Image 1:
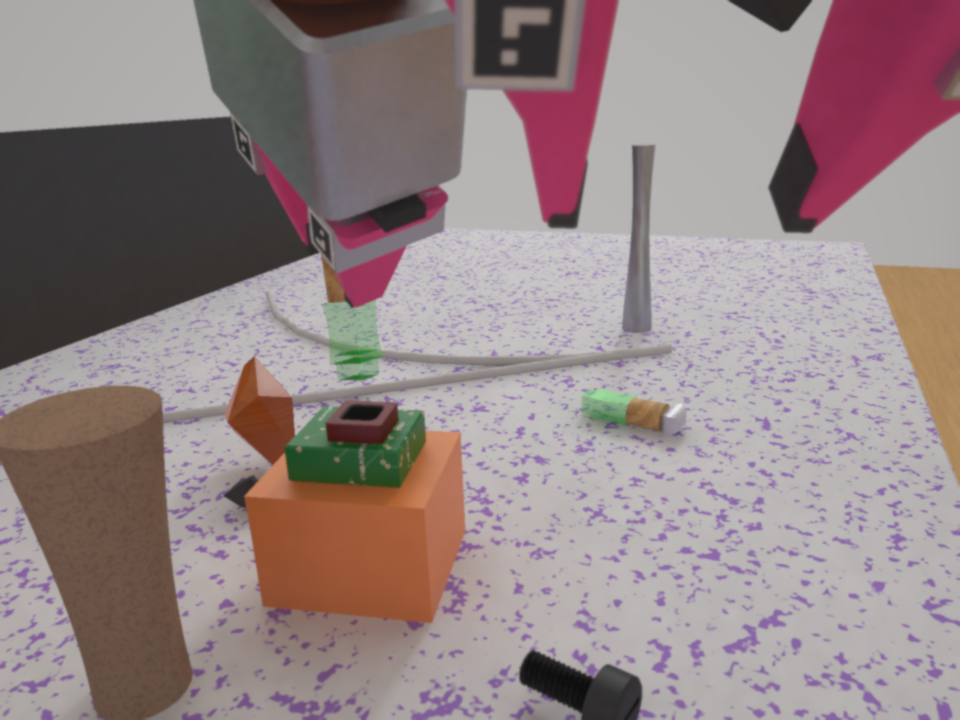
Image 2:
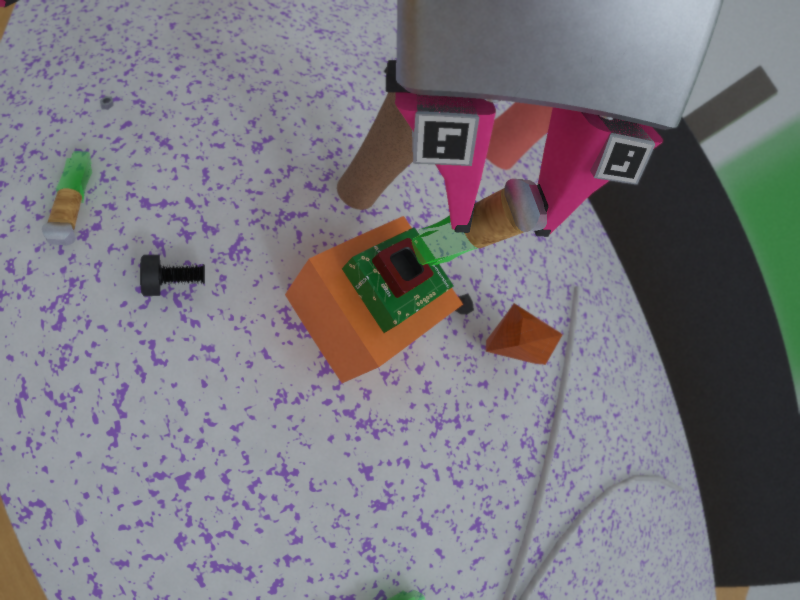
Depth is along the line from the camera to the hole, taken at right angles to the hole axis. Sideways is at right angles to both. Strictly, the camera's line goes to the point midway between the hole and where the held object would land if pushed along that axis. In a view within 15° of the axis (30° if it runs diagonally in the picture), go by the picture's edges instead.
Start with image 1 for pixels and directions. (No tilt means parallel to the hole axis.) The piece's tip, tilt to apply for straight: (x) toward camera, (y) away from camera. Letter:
y
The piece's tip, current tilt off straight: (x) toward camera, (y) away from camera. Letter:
x
